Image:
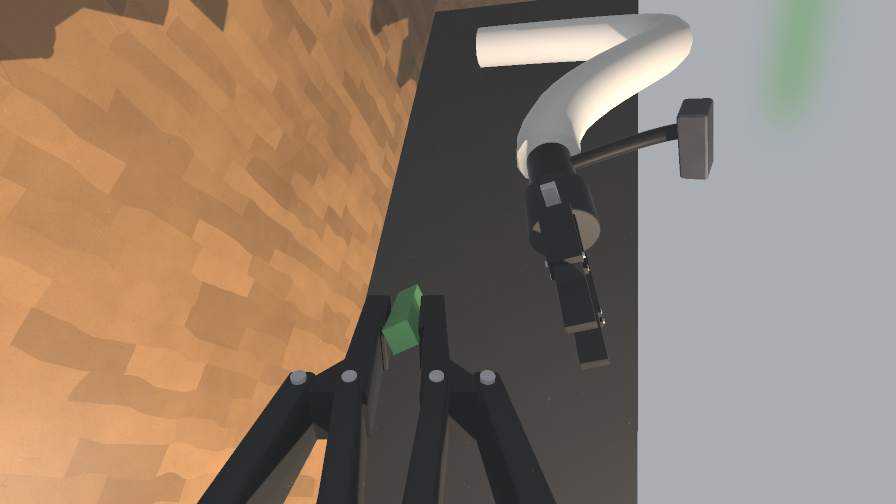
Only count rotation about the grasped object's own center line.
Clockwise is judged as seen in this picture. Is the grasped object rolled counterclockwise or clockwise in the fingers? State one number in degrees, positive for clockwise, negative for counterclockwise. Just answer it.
-25
